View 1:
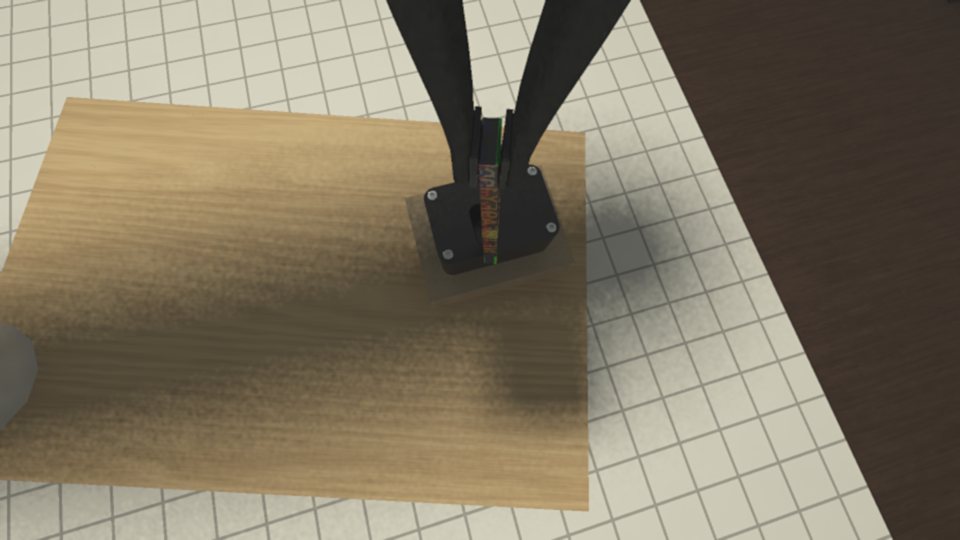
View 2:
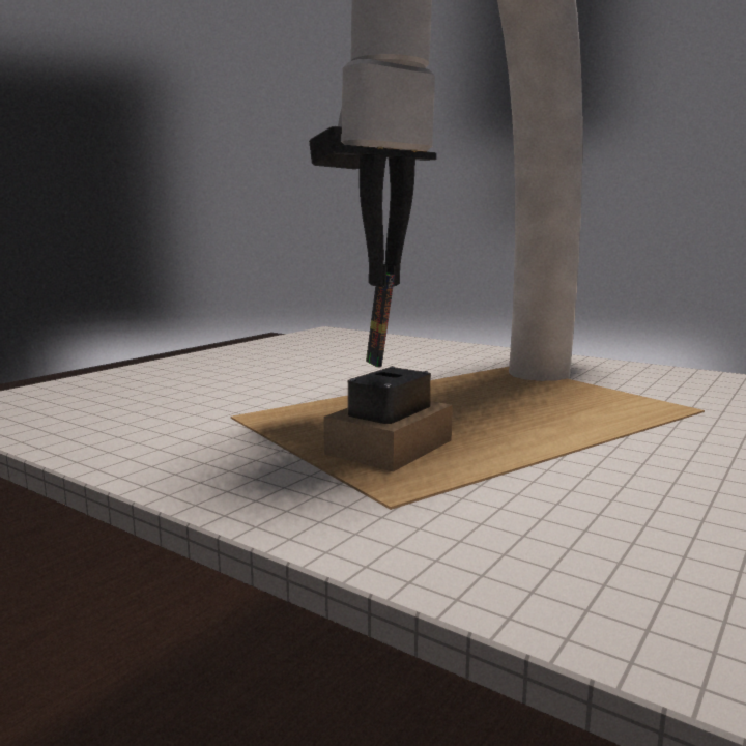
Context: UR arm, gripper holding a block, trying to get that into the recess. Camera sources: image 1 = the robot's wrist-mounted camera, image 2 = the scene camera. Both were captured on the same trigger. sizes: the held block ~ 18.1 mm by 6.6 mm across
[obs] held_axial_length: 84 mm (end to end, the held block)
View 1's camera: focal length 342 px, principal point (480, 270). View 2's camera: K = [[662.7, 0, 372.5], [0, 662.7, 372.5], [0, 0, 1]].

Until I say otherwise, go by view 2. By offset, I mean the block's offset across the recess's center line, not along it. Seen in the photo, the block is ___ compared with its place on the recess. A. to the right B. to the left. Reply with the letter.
B
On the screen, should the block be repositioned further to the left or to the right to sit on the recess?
It should be repositioned further to the right.
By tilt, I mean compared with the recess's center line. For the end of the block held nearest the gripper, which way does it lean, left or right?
right
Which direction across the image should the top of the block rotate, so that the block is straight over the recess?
Left
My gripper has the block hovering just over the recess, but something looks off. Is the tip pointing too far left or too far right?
Too far left.
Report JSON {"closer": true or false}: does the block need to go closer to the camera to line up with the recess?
{"closer": true}
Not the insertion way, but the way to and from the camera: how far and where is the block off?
10.5 mm too far from the camera
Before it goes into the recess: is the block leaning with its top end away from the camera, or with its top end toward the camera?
toward
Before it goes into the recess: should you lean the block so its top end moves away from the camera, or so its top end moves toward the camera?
away
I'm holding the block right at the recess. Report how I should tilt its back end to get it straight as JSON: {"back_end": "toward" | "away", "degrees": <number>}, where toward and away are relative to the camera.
{"back_end": "away", "degrees": 3}
